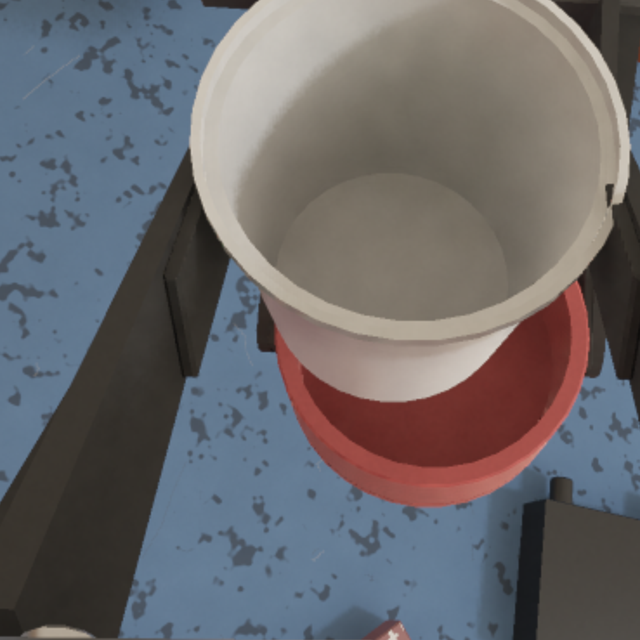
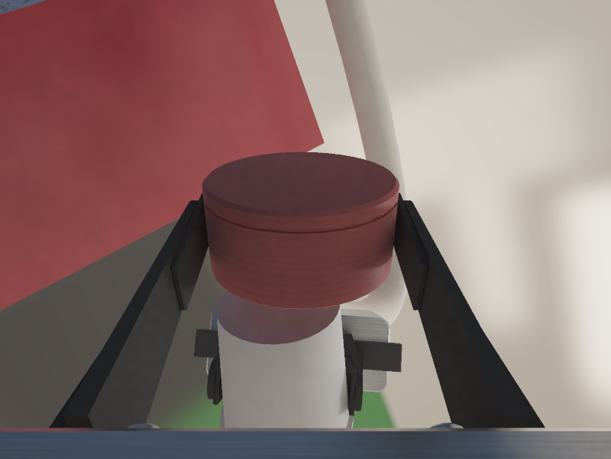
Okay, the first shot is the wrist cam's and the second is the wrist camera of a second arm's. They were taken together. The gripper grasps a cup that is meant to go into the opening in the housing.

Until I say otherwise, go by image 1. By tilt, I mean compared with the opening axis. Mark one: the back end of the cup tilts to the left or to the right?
right
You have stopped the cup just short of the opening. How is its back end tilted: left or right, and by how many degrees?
Right, 2°
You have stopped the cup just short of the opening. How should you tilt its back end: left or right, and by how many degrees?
Left, 2°
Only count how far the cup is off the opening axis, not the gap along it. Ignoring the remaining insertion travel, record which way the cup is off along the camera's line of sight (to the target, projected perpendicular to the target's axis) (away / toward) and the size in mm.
Away, 1.7 mm
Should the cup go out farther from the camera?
No
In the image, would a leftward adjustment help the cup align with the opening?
No
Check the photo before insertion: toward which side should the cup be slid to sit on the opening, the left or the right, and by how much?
The right, 6.8 mm
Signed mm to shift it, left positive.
-6.8 mm
